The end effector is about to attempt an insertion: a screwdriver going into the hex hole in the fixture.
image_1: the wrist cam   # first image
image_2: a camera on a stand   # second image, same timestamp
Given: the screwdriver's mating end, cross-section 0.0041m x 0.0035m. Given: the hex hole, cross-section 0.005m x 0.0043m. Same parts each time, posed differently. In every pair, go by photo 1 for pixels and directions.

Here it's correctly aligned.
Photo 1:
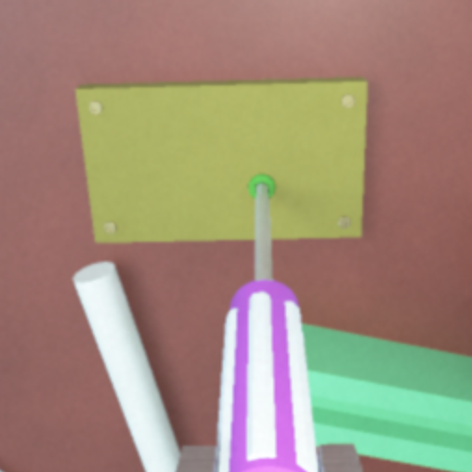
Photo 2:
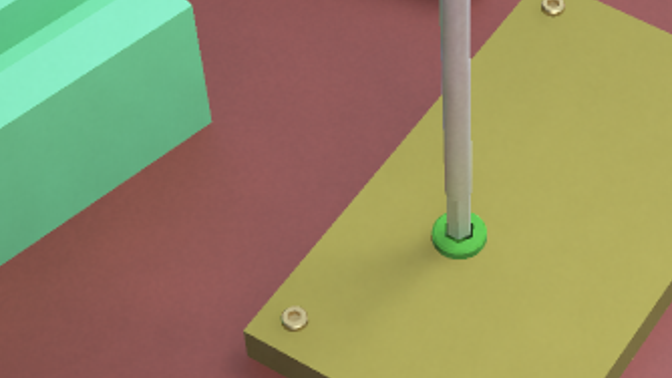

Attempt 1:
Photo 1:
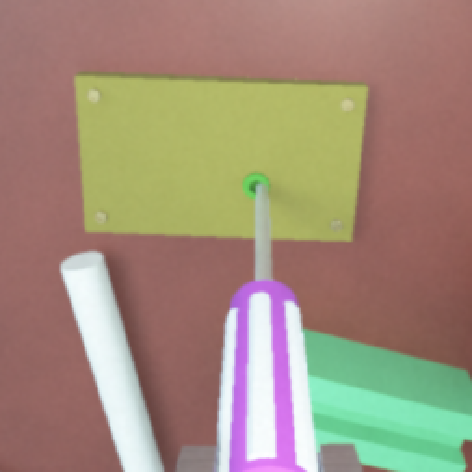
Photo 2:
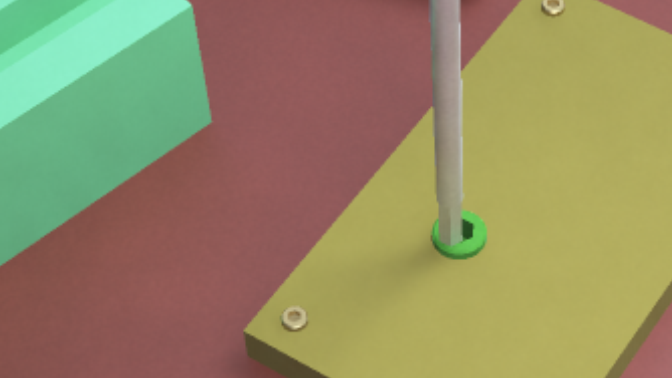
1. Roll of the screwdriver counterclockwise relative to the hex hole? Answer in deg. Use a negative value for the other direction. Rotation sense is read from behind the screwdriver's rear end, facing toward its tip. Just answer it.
3.6

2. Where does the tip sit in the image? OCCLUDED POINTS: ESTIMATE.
(262, 188)

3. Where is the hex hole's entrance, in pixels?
(256, 187)

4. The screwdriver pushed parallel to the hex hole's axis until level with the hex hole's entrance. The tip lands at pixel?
(262, 188)

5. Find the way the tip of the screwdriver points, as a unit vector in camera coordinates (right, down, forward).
[0.01, -0.42, 0.91]
